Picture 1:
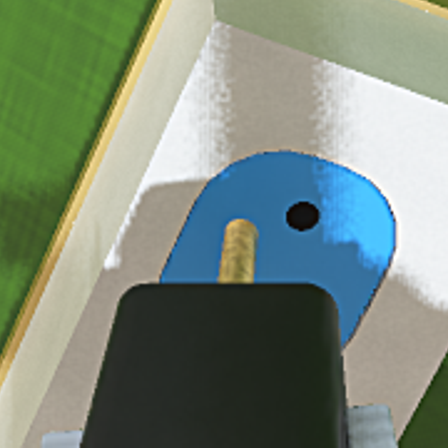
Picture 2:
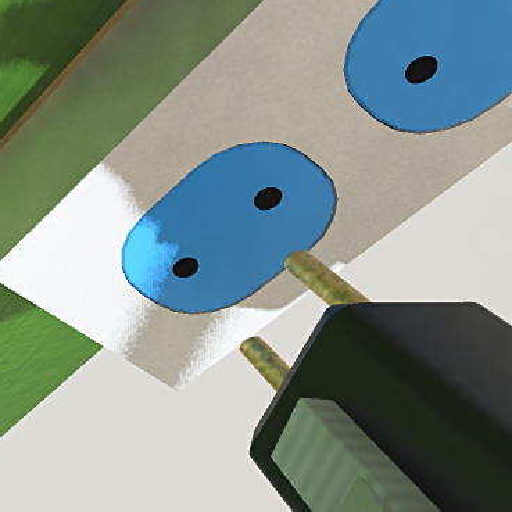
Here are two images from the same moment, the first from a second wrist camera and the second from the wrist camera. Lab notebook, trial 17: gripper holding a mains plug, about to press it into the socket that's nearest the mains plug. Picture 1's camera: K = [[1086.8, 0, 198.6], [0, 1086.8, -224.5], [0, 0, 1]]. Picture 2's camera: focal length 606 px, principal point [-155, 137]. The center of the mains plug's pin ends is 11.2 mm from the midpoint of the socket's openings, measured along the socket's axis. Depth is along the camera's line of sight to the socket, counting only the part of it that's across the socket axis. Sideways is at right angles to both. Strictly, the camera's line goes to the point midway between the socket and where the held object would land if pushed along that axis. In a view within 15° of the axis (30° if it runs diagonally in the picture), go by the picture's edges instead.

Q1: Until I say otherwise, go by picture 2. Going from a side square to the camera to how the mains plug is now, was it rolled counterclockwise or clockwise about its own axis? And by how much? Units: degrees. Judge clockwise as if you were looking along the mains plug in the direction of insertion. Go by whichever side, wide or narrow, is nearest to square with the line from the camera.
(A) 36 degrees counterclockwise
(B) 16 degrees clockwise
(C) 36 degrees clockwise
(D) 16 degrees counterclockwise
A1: A
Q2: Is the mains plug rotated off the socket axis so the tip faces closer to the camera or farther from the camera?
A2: closer
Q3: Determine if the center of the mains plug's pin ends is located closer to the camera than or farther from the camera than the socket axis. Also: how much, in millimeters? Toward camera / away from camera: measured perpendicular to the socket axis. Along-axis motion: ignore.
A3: farther, 7.0 mm
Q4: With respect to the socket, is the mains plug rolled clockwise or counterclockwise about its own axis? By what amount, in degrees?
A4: counterclockwise, 29 degrees
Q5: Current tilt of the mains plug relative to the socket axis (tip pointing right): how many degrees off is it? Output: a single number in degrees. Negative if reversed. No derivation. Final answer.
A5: -5
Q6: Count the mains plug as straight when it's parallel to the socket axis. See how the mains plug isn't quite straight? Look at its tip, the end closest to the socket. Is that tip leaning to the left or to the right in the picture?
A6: Left
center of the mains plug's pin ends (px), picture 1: [249, 293]
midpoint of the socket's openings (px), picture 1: [276, 270]
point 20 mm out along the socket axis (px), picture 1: [292, 379]
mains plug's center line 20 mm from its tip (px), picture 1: [235, 416]
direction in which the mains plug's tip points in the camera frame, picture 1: [0.12, -0.25, 0.96]
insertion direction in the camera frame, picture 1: [-0.04, -0.24, 0.97]
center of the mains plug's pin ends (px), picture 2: [271, 302]
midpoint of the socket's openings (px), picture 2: [225, 234]
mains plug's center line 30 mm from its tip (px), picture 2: [442, 463]
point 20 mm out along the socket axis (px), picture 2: [293, 308]
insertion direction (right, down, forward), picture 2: [0.04, -0.43, 0.90]
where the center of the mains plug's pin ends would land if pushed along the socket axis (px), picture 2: [236, 262]
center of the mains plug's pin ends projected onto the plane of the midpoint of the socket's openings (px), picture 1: [242, 238]
